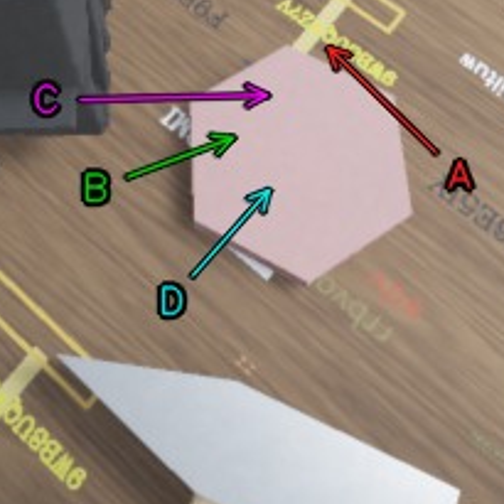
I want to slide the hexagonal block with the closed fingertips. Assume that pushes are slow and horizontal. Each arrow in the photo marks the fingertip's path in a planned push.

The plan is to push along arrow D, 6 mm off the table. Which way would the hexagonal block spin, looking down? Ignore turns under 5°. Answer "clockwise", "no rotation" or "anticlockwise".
no rotation
